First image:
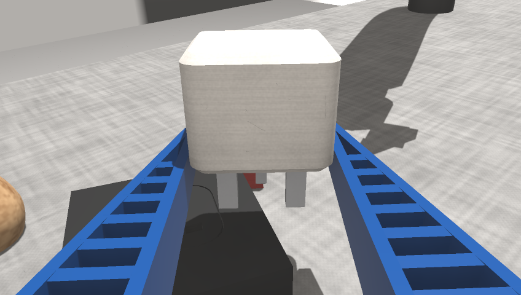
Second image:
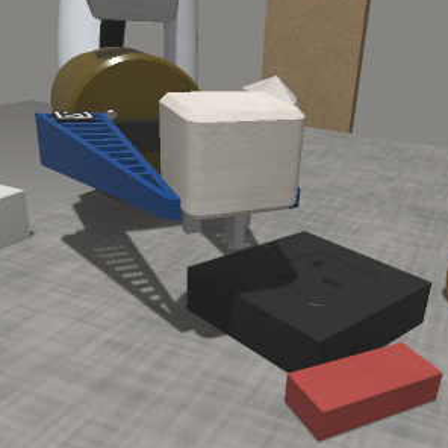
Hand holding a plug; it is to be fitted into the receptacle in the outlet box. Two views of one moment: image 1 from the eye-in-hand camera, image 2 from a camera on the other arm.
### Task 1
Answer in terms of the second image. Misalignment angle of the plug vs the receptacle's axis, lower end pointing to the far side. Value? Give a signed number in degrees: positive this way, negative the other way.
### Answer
3
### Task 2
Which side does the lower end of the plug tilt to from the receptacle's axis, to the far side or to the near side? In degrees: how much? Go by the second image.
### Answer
Far side, 3°
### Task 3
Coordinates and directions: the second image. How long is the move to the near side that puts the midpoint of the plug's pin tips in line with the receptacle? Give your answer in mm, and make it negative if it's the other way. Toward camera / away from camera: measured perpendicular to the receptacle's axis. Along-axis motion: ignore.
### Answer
-12.2
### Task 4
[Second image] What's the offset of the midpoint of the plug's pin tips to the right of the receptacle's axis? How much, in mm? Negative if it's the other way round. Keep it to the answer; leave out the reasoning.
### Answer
-39.3
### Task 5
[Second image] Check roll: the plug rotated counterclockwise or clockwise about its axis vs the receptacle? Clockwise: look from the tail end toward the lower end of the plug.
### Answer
Clockwise
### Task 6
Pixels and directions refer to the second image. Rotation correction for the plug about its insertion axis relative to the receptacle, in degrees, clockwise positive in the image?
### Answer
-17
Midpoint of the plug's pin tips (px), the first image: (261,189)
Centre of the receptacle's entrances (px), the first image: (162,219)
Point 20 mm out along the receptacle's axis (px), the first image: (154,178)
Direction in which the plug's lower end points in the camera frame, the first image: [0.01, 0.89, 0.45]
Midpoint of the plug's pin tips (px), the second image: (226,237)
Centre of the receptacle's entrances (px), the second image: (318,276)
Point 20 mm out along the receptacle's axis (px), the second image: (323,233)
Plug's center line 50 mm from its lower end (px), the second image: (231,107)
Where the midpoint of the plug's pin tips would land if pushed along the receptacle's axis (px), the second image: (224,281)
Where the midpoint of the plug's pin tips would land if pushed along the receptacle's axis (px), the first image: (263,231)
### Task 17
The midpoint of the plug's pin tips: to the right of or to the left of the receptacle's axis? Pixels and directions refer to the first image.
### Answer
Right
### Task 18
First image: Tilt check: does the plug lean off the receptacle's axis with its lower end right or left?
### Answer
Left
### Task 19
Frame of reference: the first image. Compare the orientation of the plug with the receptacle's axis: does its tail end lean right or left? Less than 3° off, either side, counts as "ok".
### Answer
ok
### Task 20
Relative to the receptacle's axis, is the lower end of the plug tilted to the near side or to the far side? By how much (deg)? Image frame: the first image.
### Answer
Near side, 3°
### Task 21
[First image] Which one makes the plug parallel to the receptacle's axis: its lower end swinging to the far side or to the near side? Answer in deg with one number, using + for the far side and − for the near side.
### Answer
3
